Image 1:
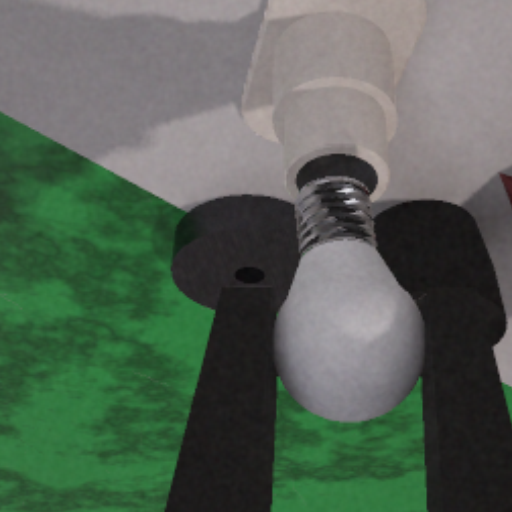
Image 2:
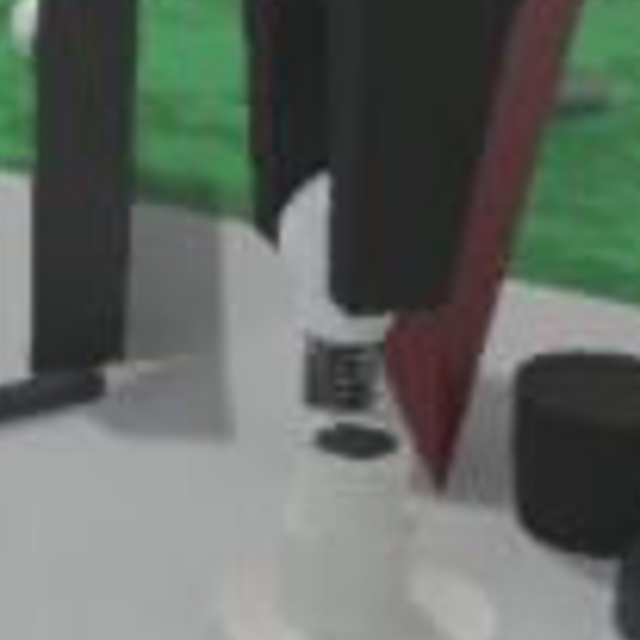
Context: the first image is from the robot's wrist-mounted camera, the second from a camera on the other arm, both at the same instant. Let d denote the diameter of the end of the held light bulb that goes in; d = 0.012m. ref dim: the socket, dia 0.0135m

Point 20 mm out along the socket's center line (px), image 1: (340, 282)
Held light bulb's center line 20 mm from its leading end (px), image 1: (345, 309)
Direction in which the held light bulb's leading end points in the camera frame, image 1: [-0.11, -0.85, 0.52]
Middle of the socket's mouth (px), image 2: (355, 441)
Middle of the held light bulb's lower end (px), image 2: (336, 405)
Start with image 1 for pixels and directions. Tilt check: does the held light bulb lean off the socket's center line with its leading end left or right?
Left
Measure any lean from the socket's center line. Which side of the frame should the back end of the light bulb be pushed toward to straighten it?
Left
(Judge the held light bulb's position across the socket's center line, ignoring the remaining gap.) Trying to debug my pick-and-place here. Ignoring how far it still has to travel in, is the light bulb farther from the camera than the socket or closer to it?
Closer
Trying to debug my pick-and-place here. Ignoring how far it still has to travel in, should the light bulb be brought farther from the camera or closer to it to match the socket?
Farther
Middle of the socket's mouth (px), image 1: (336, 181)
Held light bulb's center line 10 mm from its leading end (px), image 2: (342, 342)
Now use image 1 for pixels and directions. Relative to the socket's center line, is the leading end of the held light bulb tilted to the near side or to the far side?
Near side
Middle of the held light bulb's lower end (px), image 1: (332, 197)
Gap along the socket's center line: 7 mm
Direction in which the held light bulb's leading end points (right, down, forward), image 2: [-0.10, 0.93, 0.36]
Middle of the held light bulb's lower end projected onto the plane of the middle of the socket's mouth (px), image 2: (333, 446)
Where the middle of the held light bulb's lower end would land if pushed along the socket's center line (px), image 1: (331, 164)
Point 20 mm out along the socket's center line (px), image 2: (366, 320)
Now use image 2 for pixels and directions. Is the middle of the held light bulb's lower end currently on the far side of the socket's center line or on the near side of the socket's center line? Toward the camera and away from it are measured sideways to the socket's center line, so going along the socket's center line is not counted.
Near side
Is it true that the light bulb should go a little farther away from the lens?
Yes
